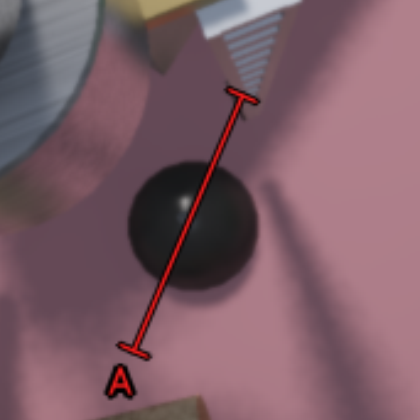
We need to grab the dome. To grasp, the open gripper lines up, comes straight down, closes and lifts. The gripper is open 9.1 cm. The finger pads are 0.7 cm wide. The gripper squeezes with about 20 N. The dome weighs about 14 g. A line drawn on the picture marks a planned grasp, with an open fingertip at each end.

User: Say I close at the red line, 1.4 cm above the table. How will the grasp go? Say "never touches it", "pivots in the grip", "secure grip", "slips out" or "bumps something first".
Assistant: slips out
